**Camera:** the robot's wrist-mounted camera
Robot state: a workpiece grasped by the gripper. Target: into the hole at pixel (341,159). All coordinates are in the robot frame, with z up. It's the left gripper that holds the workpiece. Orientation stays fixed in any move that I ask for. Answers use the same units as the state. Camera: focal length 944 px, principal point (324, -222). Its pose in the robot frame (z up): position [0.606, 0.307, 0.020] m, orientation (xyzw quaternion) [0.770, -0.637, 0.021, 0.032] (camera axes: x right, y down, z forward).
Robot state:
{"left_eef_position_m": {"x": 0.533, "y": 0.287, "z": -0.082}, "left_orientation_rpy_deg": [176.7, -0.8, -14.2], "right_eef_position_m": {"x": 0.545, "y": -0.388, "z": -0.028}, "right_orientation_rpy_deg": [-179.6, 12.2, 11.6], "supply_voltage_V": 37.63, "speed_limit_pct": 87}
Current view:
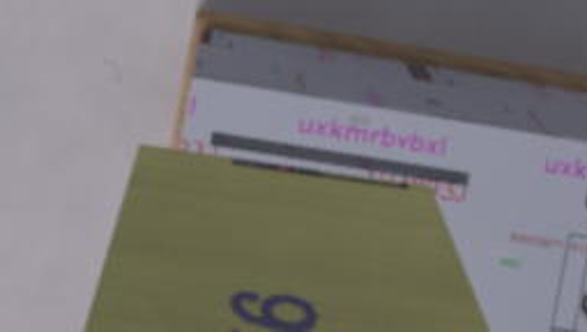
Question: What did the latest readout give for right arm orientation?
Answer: [-179.6, 12.2, 11.6]
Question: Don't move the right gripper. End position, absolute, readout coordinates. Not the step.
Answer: {"x": 0.545, "y": -0.388, "z": -0.028}
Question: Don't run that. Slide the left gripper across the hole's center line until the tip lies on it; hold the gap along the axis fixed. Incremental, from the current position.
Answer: {"x": -0.008, "y": -0.014, "z": 0.000}
